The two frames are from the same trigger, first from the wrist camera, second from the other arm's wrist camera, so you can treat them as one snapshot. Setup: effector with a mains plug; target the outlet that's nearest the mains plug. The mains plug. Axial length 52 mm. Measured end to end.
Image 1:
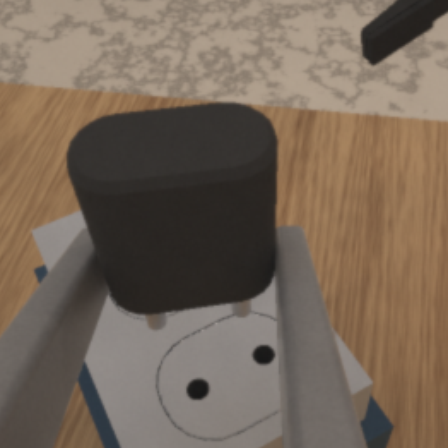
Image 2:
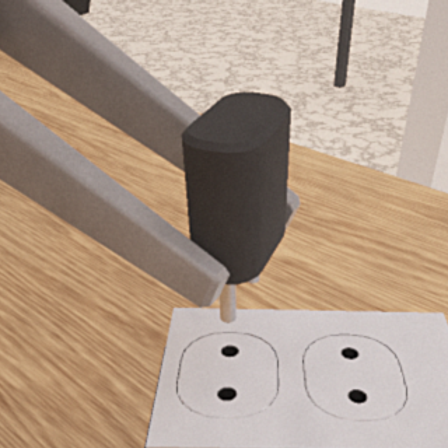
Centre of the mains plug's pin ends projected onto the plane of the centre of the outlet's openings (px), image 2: (240, 363)
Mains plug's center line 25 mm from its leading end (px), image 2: (240, 221)
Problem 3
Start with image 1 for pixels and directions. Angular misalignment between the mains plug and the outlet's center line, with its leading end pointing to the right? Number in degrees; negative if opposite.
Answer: -2
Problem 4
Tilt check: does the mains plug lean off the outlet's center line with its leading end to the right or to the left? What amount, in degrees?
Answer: Left, 2°
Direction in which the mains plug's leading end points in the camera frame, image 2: [-0.01, 0.74, 0.67]
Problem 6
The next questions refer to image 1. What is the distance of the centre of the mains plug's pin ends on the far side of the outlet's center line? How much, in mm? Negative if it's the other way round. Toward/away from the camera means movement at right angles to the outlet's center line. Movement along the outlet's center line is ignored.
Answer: 2.4
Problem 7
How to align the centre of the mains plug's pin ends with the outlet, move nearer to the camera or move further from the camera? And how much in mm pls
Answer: Nearer, 2.4 mm
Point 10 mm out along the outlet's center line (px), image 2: (228, 347)
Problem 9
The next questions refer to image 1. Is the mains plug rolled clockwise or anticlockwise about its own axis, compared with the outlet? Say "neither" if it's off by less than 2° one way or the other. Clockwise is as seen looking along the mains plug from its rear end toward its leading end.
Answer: Clockwise
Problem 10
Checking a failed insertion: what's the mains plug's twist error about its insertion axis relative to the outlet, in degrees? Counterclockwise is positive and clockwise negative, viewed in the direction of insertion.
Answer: -20°
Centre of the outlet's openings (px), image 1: (231, 371)
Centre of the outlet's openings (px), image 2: (228, 371)
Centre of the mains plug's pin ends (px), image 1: (199, 316)
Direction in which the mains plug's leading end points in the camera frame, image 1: [0.01, 0.62, 0.78]
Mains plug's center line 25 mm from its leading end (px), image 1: (188, 246)
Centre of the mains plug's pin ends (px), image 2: (240, 298)
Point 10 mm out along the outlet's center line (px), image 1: (228, 353)
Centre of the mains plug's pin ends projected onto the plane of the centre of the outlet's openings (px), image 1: (211, 367)
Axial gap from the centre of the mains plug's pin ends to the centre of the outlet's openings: 24.8 mm
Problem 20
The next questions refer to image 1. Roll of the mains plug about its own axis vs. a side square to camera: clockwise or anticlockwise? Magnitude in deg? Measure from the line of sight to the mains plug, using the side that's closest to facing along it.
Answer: Clockwise, 2°
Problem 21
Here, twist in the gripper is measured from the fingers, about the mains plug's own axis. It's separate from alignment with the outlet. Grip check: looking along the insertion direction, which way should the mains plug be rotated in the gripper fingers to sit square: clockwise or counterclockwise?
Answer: Clockwise
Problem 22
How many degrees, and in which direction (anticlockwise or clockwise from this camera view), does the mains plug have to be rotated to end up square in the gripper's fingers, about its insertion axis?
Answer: 9°, clockwise
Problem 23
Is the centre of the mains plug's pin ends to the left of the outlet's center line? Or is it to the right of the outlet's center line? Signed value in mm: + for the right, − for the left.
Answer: -4.8
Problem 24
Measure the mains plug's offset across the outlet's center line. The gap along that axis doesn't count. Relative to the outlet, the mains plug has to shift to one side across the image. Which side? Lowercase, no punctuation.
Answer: right
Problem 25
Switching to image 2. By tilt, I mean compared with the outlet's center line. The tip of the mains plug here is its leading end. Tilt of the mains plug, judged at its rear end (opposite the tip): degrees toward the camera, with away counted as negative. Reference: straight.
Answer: 2°
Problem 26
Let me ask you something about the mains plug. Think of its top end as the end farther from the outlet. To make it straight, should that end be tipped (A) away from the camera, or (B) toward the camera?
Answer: A
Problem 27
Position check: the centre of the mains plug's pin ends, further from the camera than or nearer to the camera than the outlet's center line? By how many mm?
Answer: Further, 3.7 mm
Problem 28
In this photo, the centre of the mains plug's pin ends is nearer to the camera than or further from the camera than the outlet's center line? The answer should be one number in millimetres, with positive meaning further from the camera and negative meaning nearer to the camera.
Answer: 3.7
